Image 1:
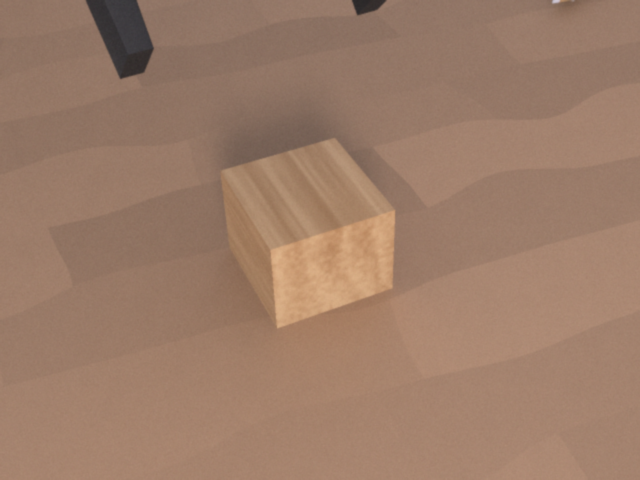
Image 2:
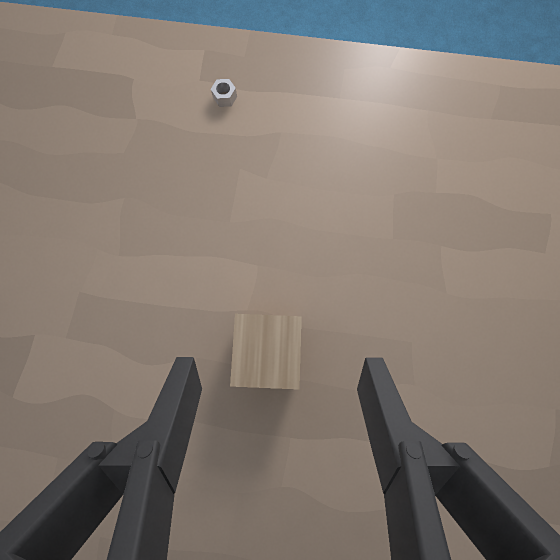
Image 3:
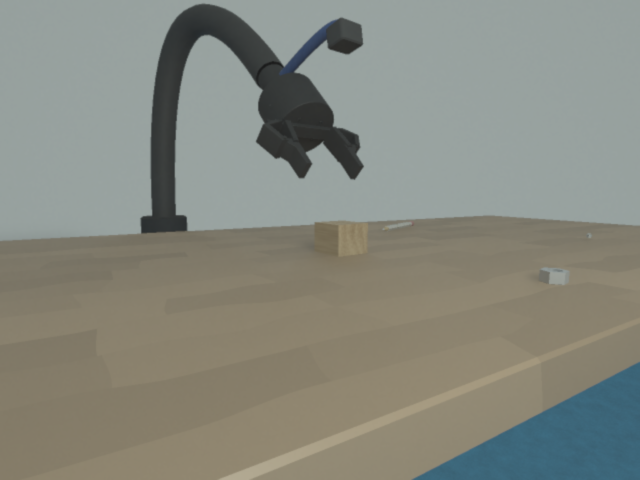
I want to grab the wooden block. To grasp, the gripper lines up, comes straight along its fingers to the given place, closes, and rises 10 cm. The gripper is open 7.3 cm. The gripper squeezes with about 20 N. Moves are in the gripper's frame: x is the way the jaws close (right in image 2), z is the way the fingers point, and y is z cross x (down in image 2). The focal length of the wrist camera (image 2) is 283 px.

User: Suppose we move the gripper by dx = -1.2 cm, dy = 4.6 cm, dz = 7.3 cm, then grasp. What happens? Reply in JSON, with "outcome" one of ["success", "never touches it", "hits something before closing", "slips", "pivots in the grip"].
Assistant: {"outcome": "success"}

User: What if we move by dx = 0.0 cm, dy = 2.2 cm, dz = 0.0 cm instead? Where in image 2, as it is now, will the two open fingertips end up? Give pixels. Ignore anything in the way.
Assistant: [205, 401] and [353, 402]

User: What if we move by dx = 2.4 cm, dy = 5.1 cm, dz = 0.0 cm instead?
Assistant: [257, 431] and [389, 431]

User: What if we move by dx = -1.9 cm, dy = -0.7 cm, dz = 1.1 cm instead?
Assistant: [161, 344] and [318, 345]

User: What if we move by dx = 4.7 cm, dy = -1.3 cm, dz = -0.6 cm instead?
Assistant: [305, 367] and [486, 368]
